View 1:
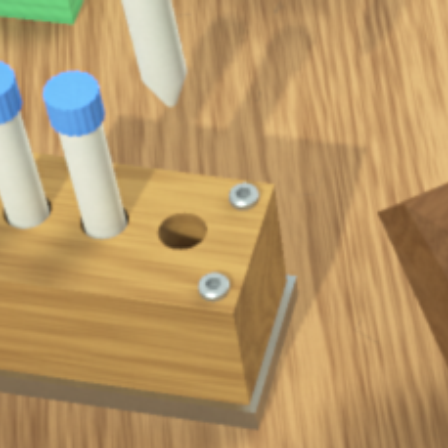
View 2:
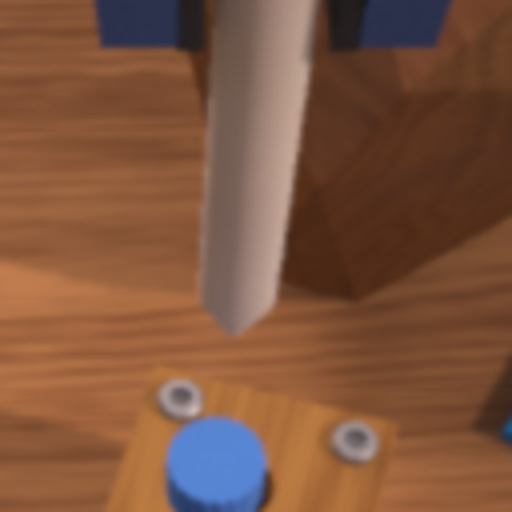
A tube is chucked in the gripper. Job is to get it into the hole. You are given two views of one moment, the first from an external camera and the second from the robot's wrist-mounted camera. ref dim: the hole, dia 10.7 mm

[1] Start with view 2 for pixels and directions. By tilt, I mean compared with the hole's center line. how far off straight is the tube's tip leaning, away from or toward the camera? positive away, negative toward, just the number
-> +2°
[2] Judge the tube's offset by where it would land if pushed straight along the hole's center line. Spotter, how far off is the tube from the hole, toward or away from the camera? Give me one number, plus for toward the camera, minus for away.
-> -2.4 mm
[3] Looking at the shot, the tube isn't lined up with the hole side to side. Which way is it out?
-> Left
